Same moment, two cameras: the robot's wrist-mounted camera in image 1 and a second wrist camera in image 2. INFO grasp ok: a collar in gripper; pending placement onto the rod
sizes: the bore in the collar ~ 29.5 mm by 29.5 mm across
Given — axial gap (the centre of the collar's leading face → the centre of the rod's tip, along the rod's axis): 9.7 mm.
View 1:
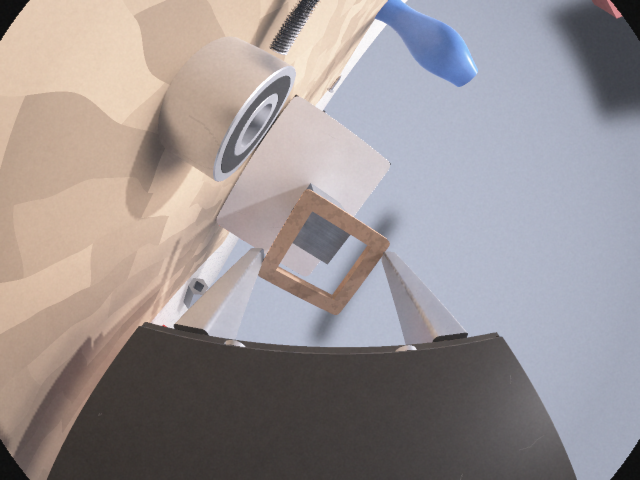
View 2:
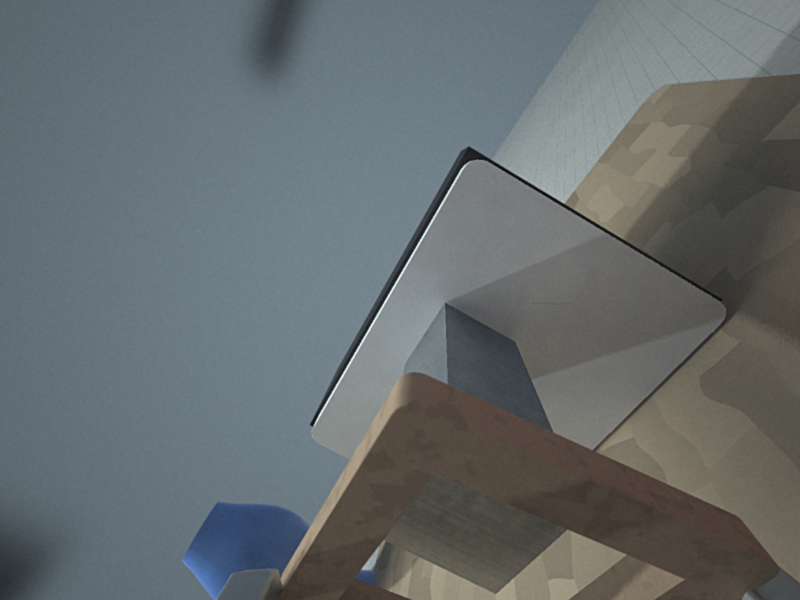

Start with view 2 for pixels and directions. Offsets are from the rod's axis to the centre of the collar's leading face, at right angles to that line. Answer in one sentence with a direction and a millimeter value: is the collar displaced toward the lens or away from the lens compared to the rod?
It is displaced 7.3 mm toward the lens.

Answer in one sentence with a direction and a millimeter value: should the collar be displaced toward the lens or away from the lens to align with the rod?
It should be displaced 7.3 mm away from the lens.

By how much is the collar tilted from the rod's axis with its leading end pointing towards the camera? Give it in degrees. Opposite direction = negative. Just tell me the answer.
4

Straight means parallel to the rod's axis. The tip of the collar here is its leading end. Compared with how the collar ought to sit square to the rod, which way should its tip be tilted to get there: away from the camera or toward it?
Away from the camera

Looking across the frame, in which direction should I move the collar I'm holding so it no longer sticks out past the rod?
To the left.

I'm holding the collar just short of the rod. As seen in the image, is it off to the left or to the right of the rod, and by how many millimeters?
To the right, 0.6 mm

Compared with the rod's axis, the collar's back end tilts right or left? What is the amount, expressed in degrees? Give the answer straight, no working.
0 degrees

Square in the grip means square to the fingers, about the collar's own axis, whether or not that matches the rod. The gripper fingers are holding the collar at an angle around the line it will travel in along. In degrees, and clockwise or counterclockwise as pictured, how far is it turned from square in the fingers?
31 degrees, clockwise

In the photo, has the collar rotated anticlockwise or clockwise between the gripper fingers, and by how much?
It has rotated 31° clockwise between the fingers.

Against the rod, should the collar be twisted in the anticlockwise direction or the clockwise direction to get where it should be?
clockwise

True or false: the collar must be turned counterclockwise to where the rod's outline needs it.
False
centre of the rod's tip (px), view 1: (321, 232)
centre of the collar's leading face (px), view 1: (322, 254)
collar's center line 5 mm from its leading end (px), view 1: (323, 259)
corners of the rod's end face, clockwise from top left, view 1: (315, 196), (357, 225), (327, 264), (285, 239)
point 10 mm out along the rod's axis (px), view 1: (323, 239)
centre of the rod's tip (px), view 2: (474, 524)
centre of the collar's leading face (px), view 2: (482, 553)
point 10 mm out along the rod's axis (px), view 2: (481, 592)
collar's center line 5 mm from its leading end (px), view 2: (487, 597)
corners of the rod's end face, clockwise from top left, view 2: (449, 440), (587, 512), (495, 594), (374, 535)
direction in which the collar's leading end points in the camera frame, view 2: [0.09, -0.41, 0.91]
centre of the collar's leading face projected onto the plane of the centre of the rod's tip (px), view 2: (475, 490)
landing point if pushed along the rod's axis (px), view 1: (320, 246)

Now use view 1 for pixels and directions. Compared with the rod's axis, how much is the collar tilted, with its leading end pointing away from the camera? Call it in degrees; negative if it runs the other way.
4
